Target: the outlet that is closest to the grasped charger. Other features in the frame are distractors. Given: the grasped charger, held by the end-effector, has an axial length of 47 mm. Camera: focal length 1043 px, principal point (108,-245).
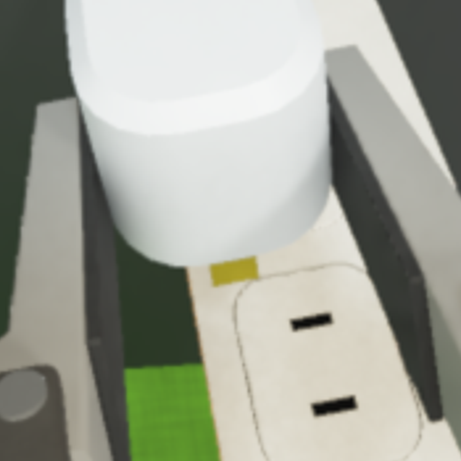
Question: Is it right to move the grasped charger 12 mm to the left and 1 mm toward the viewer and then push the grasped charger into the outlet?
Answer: No. That move goes the wrong way. Move the grasped charger 12 mm to the right and 1 mm toward the viewer. Then guide it straight in.
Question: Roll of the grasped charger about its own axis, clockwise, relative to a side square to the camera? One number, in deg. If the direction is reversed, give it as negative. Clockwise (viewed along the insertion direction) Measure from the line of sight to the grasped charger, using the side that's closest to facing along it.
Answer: -2
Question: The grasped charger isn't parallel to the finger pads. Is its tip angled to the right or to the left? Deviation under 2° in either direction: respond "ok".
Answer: ok
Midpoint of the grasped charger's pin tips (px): (225,234)
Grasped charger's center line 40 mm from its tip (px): (193,43)
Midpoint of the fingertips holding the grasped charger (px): (206,129)
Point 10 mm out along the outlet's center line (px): (319,330)
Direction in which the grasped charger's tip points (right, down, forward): [0.16, 0.81, 0.56]
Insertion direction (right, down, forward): [0.16, 0.81, 0.56]
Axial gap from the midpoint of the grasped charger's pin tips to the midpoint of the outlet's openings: 35 mm
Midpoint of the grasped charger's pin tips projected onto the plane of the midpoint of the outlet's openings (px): (246,359)
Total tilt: 0°
